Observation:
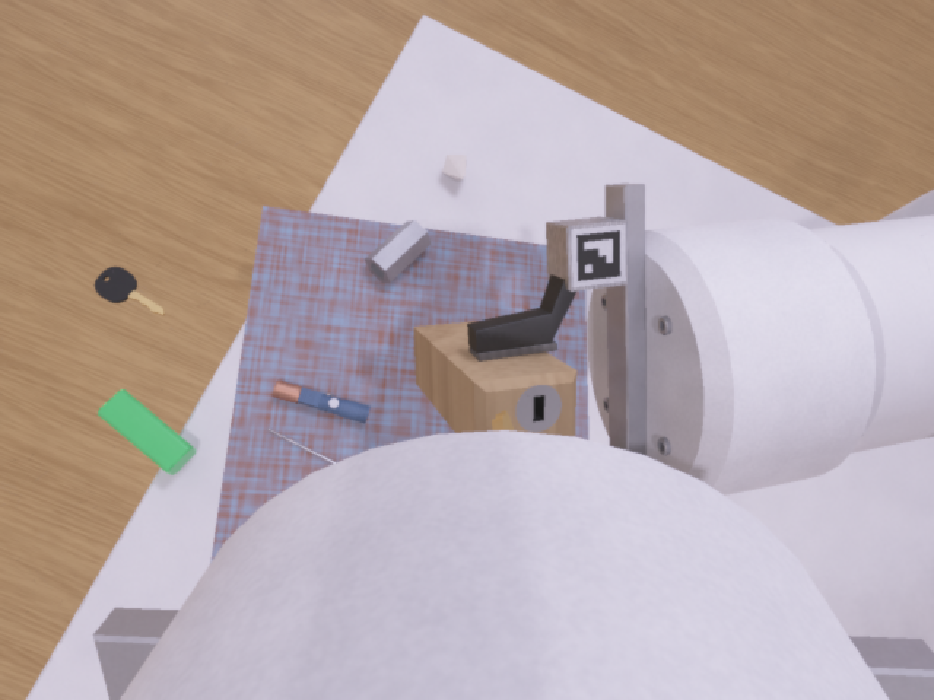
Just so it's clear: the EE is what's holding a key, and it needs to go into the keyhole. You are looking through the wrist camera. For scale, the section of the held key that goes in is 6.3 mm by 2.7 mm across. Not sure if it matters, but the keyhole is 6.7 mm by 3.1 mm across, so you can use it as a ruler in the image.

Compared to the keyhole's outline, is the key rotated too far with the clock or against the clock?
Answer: against
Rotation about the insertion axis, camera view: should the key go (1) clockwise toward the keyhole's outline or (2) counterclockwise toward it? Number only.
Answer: 1
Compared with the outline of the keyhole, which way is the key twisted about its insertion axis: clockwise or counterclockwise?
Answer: It's twisted counterclockwise.
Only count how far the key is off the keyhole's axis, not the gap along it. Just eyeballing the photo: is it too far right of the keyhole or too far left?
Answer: It's too far left.
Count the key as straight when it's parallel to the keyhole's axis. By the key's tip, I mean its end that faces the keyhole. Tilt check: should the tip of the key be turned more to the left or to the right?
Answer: left
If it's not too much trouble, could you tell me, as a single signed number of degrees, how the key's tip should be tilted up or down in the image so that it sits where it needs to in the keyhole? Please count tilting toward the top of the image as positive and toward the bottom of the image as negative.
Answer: -5°
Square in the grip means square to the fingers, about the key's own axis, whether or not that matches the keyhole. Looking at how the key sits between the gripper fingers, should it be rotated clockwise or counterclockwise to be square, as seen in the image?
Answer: Clockwise
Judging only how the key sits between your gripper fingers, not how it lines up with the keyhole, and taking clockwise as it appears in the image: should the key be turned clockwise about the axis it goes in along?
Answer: Yes
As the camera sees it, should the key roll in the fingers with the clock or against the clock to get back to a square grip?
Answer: with the clock
